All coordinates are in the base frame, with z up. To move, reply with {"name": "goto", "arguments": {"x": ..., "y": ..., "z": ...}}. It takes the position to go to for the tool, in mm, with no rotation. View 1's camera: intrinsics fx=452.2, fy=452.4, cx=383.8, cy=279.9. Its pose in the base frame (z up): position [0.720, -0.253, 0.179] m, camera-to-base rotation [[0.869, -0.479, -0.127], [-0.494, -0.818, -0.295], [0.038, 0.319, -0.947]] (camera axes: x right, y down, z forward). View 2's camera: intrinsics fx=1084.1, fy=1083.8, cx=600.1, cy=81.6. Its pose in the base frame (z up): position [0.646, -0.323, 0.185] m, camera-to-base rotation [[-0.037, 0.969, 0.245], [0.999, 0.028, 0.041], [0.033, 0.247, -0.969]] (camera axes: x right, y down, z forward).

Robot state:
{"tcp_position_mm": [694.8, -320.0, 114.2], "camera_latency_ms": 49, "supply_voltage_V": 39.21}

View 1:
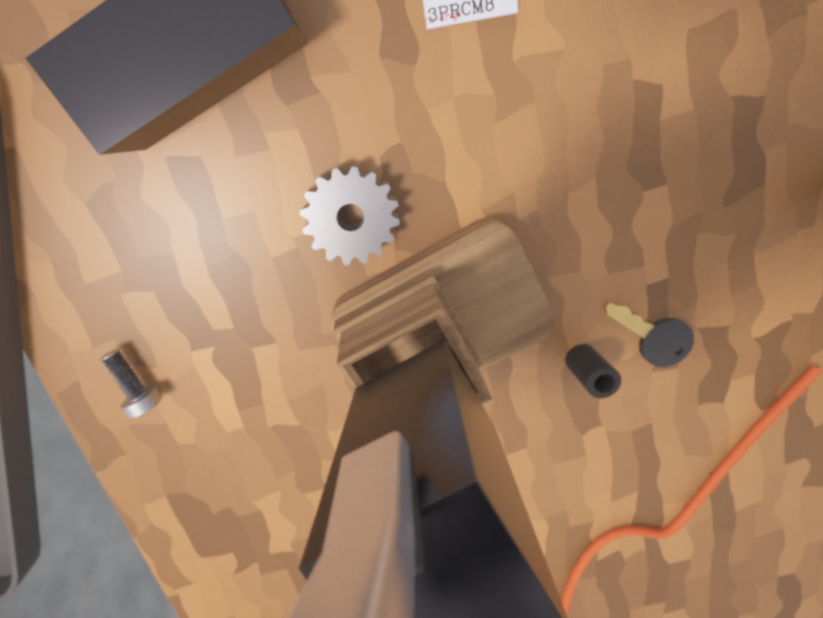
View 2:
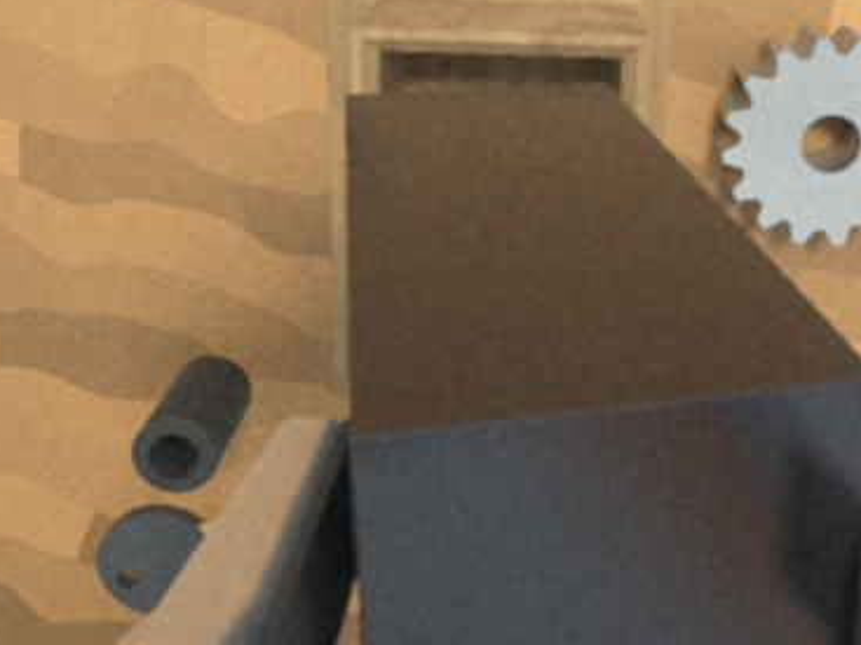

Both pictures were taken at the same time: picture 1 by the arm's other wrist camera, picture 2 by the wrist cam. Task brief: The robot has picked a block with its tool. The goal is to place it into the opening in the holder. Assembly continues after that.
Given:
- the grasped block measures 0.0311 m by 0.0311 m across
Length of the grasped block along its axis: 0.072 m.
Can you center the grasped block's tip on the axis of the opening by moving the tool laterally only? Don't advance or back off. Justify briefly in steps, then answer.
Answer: Now at [694.8, -320.0, 114.2]
Move by [-0.6, 1.5, 0.0]
x: 694.8 - 0.6 = 694.2
y: -320.0 + 1.5 = -318.5
z: 114.2 + 0.0 = 114.2
Final answer: {"name": "goto", "arguments": {"x": 694.2, "y": -318.5, "z": 114.2}}
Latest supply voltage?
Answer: 39.21 V
